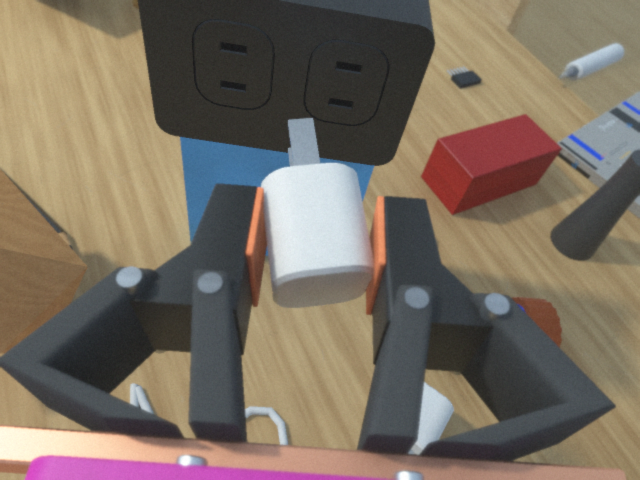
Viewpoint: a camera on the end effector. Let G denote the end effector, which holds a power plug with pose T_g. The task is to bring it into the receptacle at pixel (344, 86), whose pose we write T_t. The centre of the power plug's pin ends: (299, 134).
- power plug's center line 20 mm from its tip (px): (309, 201)
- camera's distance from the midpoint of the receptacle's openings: 15.5 cm
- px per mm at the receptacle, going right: 3.4
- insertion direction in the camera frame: [0.06, -0.80, 0.60]
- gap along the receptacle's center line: 24.9 mm
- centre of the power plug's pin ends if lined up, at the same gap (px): (342, 143)
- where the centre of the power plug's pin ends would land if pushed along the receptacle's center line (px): (306, 77)
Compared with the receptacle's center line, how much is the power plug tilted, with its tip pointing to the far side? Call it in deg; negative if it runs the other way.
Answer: -14.6
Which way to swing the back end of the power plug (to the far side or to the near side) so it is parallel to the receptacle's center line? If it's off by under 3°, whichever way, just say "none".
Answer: near side
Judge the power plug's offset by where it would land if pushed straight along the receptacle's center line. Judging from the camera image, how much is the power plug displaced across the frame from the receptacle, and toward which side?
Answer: 11.5 mm toward the left
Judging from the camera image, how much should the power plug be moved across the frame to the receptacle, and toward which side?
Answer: 11.5 mm toward the right
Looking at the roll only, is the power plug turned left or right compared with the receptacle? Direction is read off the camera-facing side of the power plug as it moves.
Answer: left
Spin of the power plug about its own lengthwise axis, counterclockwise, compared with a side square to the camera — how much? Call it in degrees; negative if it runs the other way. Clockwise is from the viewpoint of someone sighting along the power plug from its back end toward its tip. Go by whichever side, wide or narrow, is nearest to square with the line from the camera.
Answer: -6.1
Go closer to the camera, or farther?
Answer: Farther.
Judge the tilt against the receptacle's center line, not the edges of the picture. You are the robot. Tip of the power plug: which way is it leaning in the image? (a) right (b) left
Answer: b
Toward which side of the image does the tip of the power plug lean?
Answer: Left
